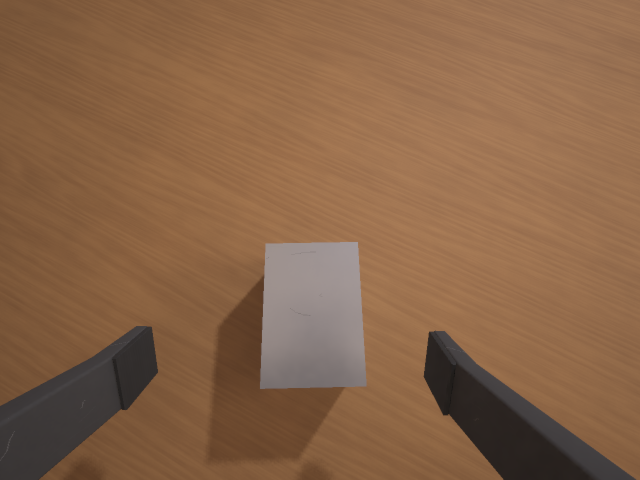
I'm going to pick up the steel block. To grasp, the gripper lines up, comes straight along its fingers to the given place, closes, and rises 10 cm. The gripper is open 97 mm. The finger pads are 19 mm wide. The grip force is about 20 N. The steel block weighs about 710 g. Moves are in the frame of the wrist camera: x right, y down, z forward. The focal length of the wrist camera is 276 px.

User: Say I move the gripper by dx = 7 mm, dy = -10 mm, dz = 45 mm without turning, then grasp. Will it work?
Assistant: Yes.

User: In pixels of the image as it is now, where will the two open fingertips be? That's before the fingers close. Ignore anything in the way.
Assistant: (221, 297) and (407, 300)

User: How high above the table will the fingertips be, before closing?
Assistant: 11 mm
